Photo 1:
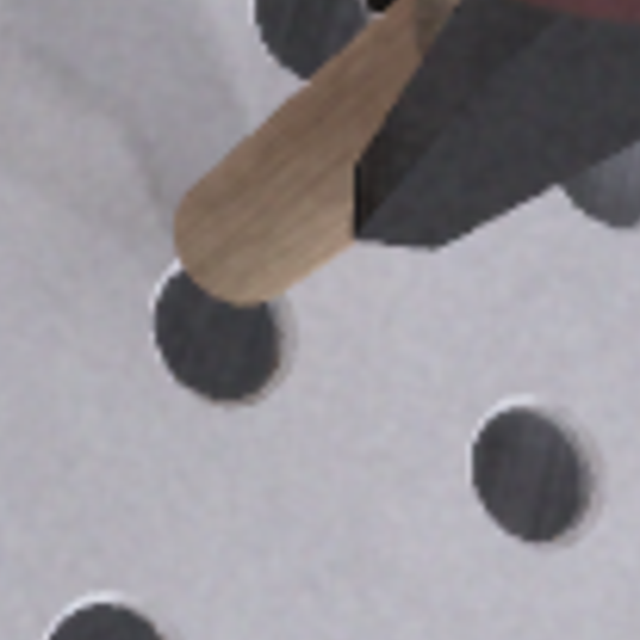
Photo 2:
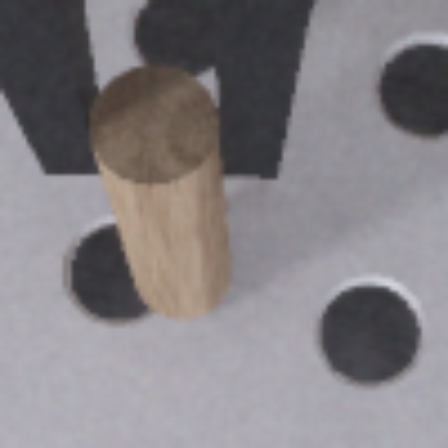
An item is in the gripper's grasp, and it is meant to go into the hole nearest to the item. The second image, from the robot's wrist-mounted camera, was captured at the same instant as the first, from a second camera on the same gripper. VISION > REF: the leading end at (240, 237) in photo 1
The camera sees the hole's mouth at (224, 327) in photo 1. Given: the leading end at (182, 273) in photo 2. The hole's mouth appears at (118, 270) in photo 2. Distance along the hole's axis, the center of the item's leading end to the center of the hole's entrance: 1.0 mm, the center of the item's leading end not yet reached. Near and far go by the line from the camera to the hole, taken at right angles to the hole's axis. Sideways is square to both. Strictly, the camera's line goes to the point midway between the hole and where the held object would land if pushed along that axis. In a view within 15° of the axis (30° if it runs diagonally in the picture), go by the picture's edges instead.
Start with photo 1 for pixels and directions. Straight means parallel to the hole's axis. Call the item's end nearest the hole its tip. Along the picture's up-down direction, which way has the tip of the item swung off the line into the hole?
Downward
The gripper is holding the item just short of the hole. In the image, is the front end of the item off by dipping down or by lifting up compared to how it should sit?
down
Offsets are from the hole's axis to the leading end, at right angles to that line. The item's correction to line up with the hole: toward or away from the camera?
Toward
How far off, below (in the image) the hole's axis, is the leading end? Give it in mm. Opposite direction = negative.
-6
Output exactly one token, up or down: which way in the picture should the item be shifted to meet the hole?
down
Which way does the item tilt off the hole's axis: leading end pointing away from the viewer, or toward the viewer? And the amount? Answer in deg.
away, 7°
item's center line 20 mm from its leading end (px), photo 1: (347, 153)
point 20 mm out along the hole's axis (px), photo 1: (366, 261)
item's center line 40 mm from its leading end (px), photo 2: (154, 130)
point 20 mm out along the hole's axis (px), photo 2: (98, 235)
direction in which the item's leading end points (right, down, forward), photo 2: [0.02, 0.26, 0.97]
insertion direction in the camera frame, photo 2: [0.02, 0.12, 0.99]
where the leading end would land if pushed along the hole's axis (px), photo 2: (183, 274)
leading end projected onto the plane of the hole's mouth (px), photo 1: (234, 240)
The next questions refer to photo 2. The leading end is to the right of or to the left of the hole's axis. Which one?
right
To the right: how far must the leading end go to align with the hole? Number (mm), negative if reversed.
-8
